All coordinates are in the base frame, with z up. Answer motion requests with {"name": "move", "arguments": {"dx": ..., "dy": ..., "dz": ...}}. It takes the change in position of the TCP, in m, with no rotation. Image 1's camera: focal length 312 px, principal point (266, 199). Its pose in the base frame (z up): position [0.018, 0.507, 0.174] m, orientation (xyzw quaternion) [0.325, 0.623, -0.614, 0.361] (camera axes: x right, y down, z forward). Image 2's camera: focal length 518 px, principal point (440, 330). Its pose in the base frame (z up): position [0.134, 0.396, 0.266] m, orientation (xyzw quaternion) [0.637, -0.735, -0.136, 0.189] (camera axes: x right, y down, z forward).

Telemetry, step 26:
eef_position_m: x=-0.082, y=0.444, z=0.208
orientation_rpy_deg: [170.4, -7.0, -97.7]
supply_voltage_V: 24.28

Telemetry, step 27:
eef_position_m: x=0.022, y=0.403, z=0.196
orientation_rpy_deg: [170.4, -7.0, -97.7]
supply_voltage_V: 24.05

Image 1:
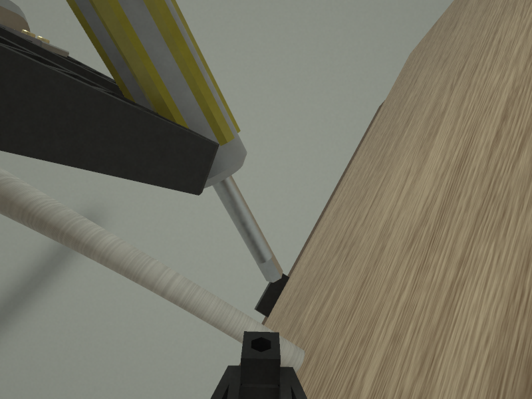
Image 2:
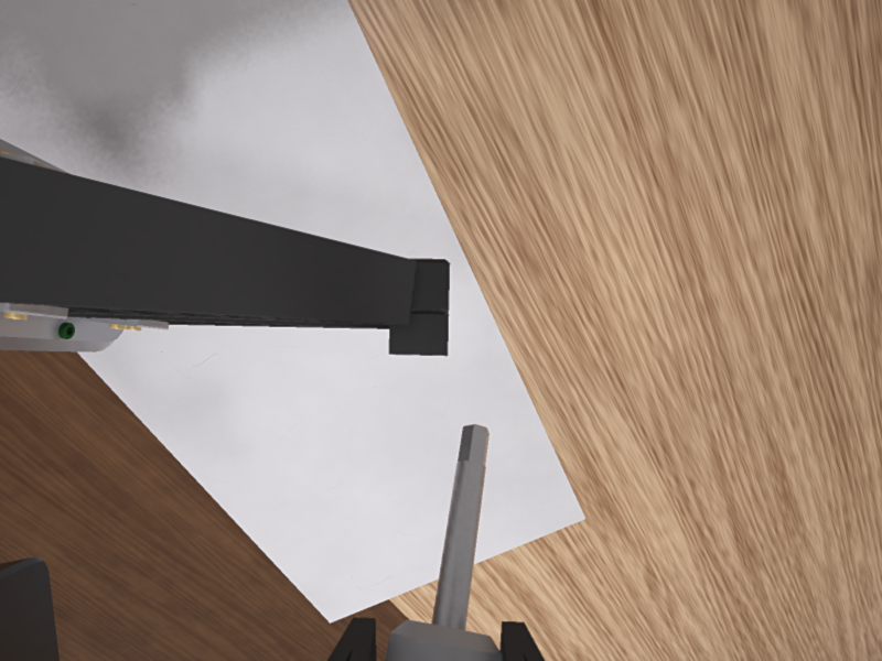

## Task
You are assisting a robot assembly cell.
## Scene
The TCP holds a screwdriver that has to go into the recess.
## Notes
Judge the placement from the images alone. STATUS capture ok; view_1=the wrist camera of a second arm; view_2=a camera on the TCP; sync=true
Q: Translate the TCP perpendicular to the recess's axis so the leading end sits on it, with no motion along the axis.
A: {"name": "move", "arguments": {"dx": 0.004, "dy": 0.015, "dz": 0.002}}
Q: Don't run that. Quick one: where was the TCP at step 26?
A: x=-0.082, y=0.444, z=0.208
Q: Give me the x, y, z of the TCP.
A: x=0.022, y=0.403, z=0.196
